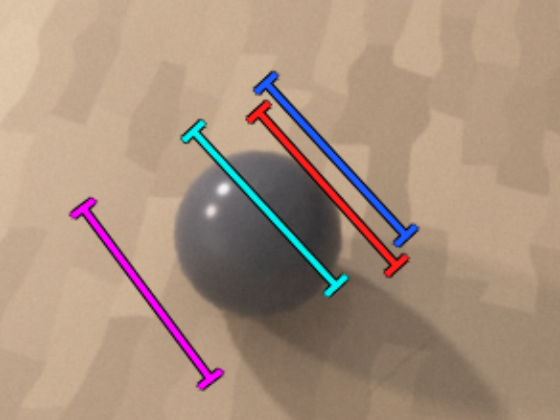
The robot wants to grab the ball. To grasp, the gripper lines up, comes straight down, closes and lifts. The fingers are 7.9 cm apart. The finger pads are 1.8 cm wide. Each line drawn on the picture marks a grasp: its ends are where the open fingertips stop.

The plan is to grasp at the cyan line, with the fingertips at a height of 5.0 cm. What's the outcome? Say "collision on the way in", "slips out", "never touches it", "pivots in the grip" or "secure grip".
slips out
